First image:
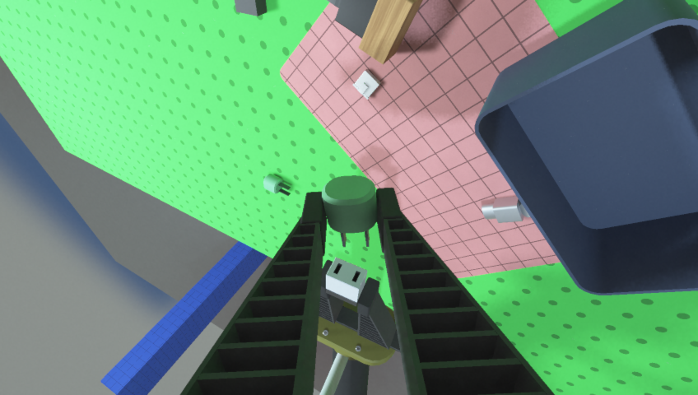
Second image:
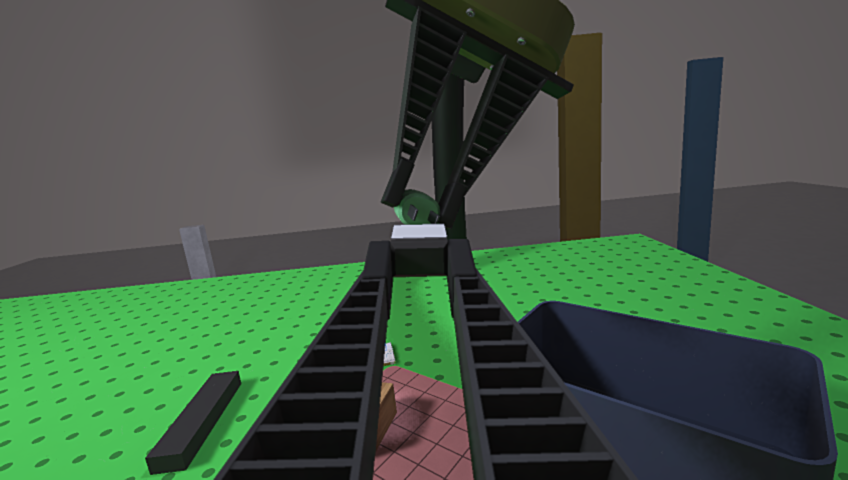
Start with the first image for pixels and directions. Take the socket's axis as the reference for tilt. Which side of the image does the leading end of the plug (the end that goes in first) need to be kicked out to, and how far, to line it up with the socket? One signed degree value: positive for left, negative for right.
9.7°
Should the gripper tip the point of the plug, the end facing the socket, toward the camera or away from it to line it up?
Away from it
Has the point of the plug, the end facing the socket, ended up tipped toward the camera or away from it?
Toward the camera
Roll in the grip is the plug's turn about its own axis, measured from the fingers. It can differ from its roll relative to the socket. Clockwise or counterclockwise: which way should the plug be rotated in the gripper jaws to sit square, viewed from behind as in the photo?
Counterclockwise
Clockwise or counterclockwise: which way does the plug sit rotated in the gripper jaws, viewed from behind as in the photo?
Clockwise
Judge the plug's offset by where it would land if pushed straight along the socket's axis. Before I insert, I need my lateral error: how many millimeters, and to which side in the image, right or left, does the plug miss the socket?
3.7 mm, right
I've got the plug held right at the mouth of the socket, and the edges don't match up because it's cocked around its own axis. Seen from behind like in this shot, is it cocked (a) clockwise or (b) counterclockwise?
b
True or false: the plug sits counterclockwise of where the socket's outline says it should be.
True.
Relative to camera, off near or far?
Near
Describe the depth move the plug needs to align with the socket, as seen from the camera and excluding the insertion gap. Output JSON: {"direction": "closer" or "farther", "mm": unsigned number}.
{"direction": "farther", "mm": 1.3}
